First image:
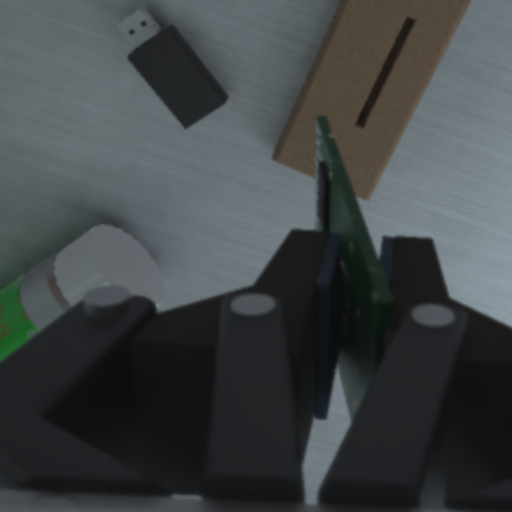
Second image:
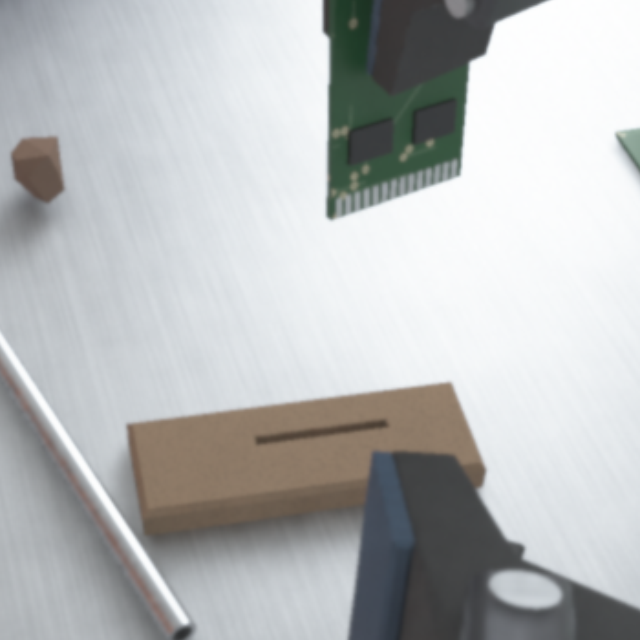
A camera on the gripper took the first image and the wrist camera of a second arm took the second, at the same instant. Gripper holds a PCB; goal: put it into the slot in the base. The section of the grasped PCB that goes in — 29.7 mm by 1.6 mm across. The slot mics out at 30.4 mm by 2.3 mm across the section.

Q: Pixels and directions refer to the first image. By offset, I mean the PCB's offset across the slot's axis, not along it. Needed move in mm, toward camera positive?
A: 2.1 mm
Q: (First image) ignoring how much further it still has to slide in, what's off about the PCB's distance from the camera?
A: it's too far
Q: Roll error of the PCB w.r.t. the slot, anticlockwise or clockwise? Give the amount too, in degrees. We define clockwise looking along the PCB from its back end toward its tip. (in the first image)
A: anticlockwise, 23°
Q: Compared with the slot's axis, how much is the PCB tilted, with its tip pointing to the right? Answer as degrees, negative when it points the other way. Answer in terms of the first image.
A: -10
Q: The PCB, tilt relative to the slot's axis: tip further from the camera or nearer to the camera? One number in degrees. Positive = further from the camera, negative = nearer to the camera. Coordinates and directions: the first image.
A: -5
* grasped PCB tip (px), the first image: (319, 197)
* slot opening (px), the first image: (384, 73)
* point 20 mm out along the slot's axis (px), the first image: (386, 96)
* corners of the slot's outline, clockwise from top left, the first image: (406, 16), (415, 20), (362, 128), (354, 124)
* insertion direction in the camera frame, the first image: [-0.10, -0.47, 0.87]
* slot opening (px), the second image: (321, 431)
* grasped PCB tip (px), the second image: (395, 197)
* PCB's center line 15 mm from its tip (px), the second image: (399, 118)
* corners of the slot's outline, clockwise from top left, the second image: (254, 436), (385, 419), (388, 426), (256, 444)
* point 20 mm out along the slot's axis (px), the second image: (326, 368)
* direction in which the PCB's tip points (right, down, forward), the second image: [0.01, 0.78, 0.63]
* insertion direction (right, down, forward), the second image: [-0.02, 0.64, 0.77]
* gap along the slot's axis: 73.0 mm
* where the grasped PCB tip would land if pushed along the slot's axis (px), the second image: (364, 463)
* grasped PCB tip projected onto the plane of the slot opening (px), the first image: (332, 80)
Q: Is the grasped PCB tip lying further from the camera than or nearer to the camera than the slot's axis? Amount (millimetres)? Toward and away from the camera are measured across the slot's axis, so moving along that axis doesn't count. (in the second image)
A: nearer, 8.3 mm
